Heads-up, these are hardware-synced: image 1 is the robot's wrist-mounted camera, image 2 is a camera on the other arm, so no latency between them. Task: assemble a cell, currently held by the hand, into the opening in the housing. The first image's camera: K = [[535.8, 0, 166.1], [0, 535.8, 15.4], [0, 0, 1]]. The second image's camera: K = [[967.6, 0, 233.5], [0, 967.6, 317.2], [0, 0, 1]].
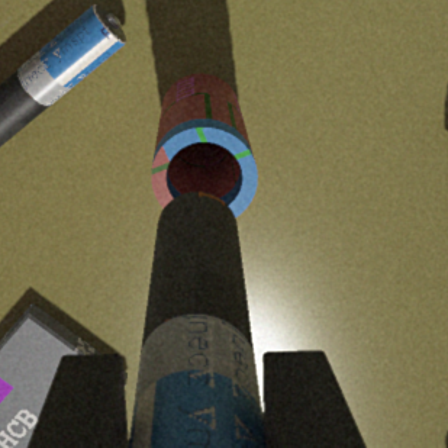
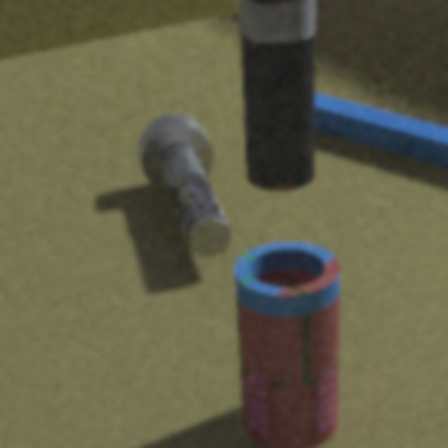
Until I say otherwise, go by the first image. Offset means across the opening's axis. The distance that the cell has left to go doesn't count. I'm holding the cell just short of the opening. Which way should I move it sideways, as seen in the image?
Right.
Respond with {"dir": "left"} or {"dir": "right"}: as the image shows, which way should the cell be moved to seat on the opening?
{"dir": "right"}
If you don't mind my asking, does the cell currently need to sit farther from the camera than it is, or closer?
farther
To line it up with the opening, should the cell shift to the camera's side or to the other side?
the other side
